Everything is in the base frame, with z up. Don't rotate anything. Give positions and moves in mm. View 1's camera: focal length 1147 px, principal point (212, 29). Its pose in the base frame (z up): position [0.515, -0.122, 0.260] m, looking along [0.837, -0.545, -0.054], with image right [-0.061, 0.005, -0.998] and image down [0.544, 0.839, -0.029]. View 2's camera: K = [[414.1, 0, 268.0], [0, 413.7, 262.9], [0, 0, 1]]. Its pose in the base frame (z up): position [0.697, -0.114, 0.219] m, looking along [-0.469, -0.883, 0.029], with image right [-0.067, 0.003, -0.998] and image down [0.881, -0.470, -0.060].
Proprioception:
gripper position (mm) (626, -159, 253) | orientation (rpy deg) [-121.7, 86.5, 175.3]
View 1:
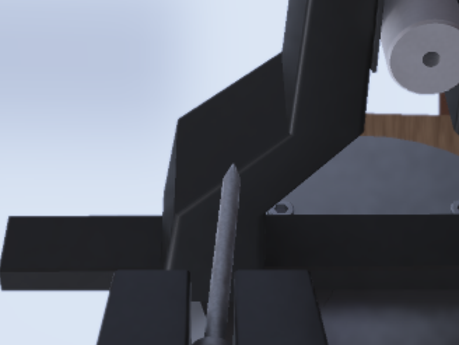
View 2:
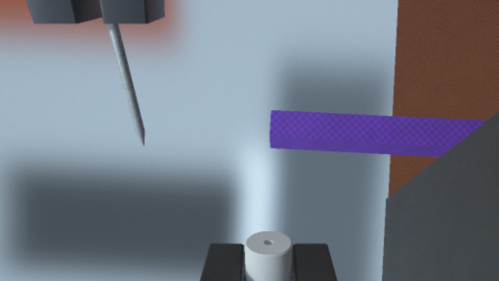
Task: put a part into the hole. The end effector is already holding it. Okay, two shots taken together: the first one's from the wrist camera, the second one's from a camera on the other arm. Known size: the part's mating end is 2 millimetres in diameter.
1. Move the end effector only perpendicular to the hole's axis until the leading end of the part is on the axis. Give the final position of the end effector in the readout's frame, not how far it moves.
(625, -159, 226)
